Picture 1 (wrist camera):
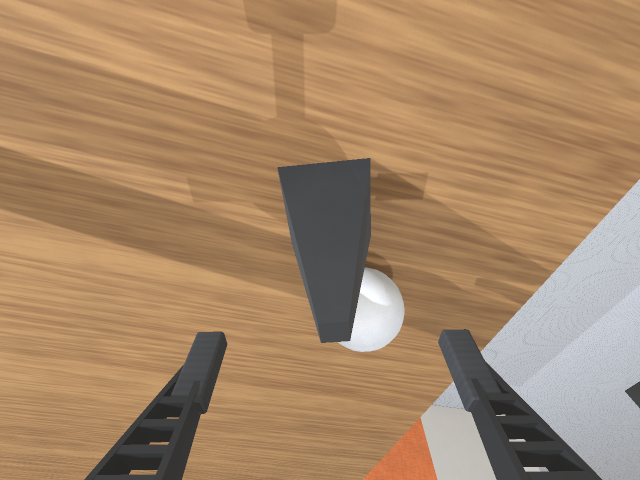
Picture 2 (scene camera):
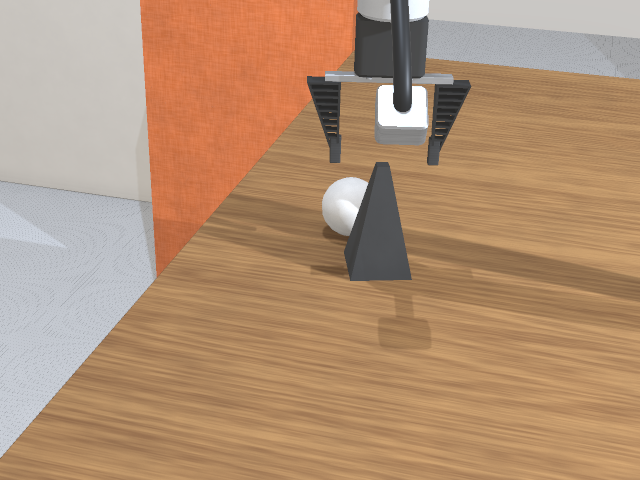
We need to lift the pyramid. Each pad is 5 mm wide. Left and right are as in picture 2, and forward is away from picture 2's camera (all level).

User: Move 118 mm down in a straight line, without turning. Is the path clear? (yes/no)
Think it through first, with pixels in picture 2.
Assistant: Path of the gripper's tip: (383, 162) to (376, 279)
Height above the table: 103 mm to -15 mm
After 76 mm, the body of the gripper hits the pyramid at (382, 162).
Answer: no
